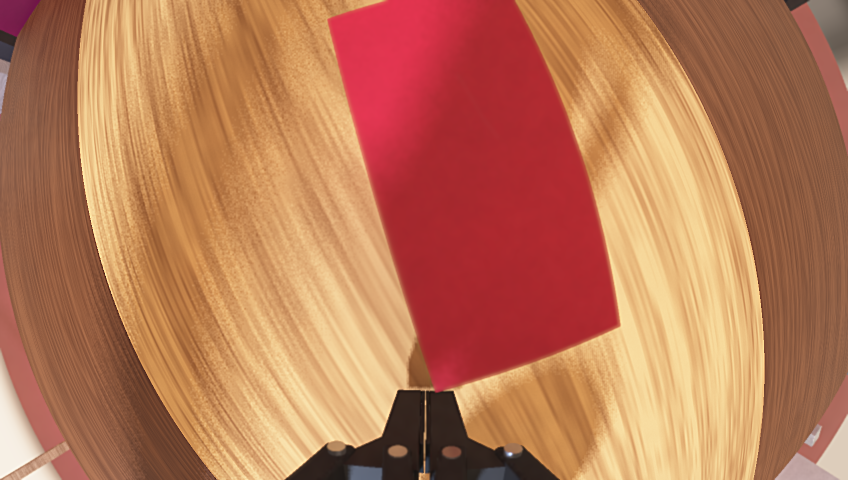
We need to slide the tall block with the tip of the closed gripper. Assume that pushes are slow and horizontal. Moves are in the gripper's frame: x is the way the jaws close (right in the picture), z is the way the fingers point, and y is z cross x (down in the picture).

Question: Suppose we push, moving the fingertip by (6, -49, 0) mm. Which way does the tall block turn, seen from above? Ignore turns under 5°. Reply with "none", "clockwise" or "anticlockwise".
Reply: none

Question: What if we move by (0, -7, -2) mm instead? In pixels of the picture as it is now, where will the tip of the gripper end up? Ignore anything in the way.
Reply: (425, 390)

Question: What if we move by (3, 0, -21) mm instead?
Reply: (435, 437)
